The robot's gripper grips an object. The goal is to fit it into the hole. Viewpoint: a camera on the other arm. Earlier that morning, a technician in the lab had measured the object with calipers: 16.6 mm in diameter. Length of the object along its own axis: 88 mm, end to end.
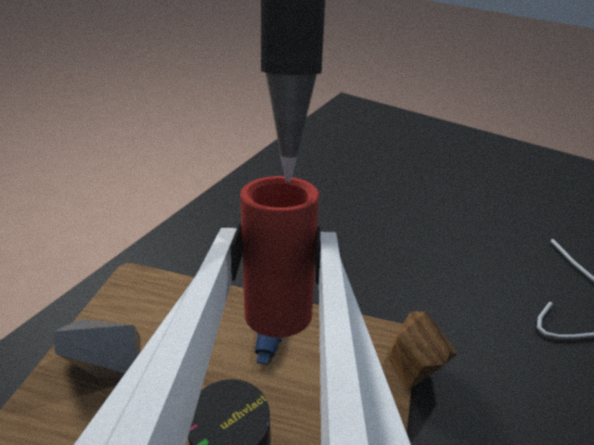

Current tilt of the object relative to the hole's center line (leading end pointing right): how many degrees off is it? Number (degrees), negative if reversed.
0

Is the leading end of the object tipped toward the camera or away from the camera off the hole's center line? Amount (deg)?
Toward, 7 deg
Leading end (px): [288, 180]
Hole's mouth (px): [279, 192]
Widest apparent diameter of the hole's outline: 58 px
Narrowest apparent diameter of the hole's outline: 26 px
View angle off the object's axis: 72 deg
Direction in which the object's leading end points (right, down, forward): [-0.03, 0.92, 0.40]
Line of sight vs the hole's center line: 64 deg
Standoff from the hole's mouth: 3.8 mm
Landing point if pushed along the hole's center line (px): [287, 192]
